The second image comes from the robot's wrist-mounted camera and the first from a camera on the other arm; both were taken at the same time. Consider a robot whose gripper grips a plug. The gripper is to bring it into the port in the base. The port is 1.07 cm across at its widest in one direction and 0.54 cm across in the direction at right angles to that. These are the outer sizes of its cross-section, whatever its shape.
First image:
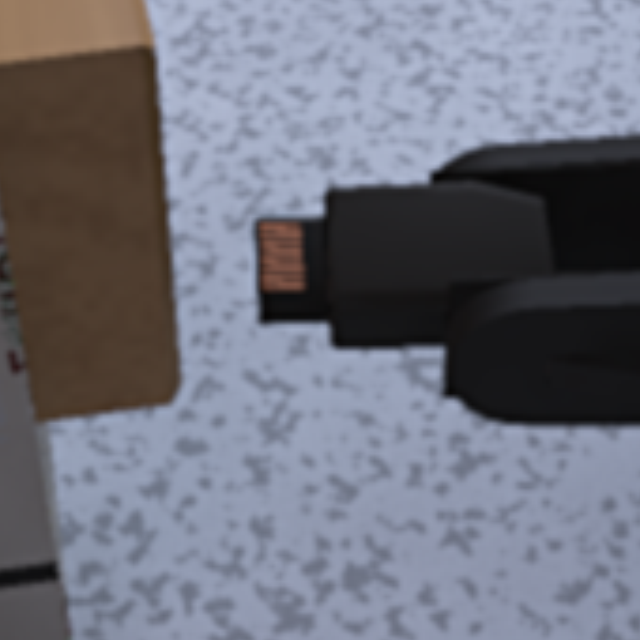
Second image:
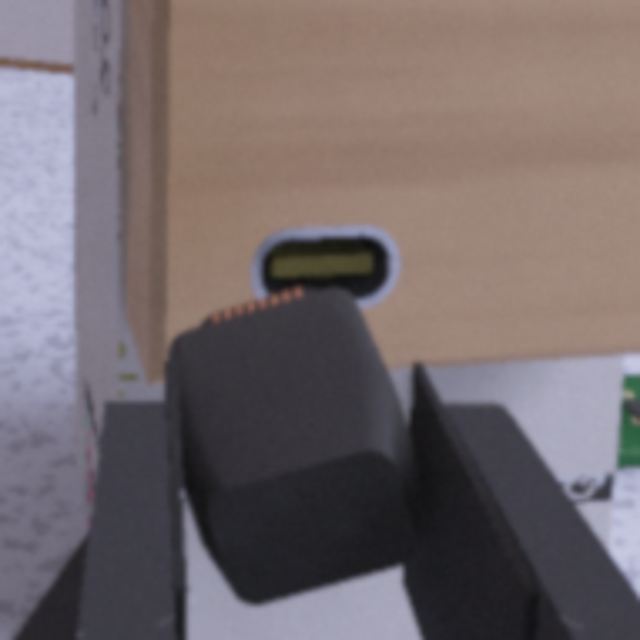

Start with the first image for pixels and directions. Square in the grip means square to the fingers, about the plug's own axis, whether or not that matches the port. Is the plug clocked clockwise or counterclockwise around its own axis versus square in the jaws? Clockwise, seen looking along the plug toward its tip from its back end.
counterclockwise
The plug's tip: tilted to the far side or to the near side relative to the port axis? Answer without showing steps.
far side
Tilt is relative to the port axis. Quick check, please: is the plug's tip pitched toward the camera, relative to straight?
No
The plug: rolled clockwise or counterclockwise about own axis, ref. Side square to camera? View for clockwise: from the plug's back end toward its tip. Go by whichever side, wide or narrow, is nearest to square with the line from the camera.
clockwise
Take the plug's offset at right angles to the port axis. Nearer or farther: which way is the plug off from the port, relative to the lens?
Nearer
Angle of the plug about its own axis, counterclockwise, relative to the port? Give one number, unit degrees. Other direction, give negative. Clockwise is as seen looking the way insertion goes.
+17
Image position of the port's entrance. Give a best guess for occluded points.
(158, 222)
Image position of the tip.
(256, 270)
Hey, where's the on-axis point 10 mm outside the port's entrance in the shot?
(266, 207)
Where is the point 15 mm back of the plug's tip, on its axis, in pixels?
(426, 265)
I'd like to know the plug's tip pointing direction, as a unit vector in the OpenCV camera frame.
[-1.00, 0.03, 0.06]
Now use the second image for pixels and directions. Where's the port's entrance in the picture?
(325, 269)
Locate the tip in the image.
(264, 329)
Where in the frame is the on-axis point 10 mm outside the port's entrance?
(367, 319)
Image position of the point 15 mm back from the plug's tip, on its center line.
(289, 431)
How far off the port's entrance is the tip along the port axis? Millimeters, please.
7.8 mm
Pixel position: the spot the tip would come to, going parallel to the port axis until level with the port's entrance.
(240, 289)
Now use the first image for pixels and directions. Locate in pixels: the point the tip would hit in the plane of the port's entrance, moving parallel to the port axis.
(169, 282)
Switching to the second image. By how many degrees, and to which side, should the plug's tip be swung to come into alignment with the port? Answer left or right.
9 degrees, left
